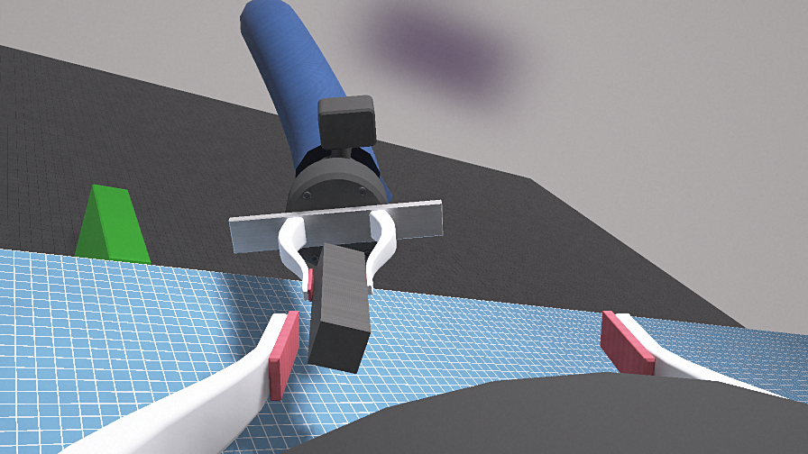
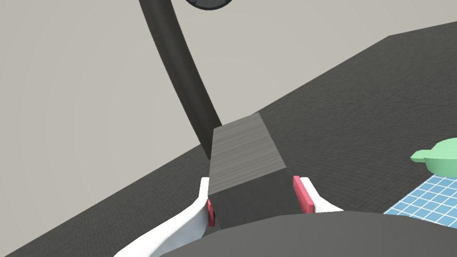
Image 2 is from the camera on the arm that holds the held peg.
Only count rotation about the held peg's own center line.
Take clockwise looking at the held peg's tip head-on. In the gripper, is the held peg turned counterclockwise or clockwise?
Clockwise

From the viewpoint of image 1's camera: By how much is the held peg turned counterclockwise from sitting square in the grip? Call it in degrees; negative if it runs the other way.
-21

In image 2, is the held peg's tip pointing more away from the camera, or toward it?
Away

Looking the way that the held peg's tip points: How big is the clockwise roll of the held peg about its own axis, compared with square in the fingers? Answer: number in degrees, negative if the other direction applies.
-21

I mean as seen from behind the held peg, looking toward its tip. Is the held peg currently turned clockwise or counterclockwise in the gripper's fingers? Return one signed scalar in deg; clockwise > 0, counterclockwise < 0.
-21
